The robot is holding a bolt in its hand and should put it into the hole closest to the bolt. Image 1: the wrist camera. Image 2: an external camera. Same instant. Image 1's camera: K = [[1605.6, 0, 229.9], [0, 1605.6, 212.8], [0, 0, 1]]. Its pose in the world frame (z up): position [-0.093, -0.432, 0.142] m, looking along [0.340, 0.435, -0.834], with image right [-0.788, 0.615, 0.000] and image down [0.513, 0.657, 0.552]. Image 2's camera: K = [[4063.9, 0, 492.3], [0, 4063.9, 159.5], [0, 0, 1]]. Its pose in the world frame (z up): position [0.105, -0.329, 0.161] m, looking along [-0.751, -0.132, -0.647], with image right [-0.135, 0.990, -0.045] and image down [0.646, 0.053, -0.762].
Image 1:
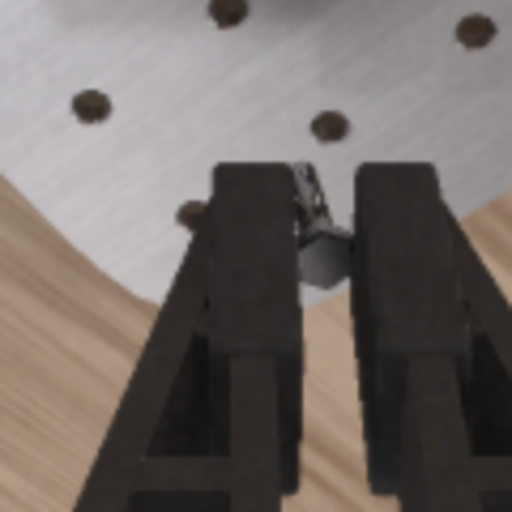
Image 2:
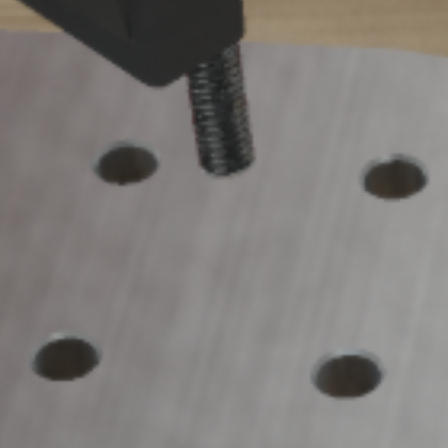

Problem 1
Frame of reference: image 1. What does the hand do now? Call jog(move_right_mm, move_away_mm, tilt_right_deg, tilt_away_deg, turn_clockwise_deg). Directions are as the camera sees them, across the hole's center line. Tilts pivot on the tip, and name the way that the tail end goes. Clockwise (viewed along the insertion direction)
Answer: jog(3.0, 4.4, -5, 8, 0)
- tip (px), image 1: (300, 175)
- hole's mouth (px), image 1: (330, 129)
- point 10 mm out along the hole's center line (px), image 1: (336, 185)
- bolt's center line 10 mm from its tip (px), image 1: (315, 226)
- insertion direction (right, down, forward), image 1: [0.00, -0.55, 0.83]
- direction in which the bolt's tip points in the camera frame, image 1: [-0.08, -0.43, 0.90]
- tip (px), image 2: (227, 164)
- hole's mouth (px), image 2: (348, 373)
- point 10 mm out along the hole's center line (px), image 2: (335, 235)
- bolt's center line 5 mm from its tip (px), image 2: (215, 81)
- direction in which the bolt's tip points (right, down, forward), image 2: [0.09, 0.85, 0.52]
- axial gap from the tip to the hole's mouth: 15 mm
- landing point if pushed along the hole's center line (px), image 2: (251, 370)
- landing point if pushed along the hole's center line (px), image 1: (295, 91)
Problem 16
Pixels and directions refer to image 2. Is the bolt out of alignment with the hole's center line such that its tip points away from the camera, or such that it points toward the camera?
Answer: toward
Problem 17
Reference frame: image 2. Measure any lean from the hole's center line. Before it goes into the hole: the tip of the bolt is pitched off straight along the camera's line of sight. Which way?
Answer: Toward the lens
